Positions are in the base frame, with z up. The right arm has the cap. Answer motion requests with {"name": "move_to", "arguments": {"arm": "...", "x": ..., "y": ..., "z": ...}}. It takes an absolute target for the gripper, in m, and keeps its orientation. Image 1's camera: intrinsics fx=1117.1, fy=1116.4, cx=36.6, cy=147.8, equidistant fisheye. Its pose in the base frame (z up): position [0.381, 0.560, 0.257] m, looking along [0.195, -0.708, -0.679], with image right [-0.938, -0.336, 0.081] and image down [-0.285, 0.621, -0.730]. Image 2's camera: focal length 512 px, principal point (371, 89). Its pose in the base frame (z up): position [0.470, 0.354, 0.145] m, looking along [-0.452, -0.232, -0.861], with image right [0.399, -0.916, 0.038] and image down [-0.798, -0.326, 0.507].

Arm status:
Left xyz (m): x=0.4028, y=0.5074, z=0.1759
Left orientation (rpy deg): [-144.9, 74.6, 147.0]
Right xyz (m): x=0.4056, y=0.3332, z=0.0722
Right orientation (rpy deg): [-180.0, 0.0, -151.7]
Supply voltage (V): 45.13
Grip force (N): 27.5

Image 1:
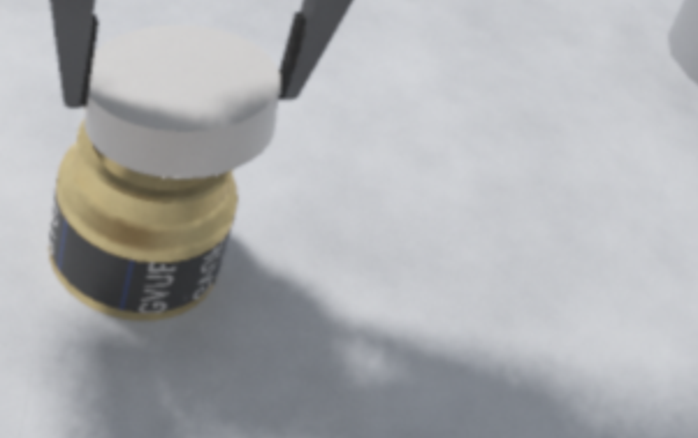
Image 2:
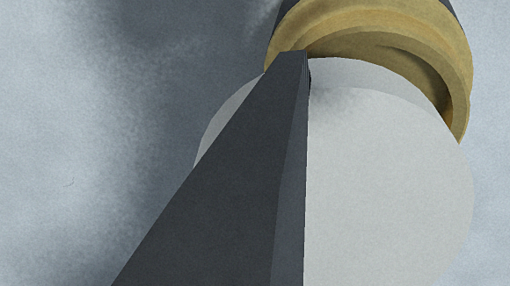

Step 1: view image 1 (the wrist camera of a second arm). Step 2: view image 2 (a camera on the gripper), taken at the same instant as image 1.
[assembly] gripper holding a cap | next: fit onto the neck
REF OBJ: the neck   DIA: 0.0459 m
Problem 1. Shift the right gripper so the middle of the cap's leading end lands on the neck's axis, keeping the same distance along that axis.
{"name": "move_to", "arguments": {"arm": "right", "x": 0.4114, "y": 0.3253, "z": 0.0722}}
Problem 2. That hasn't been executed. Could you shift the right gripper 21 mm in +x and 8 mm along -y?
{"name": "move_to", "arguments": {"arm": "right", "x": 0.4266, "y": 0.3252, "z": 0.0722}}
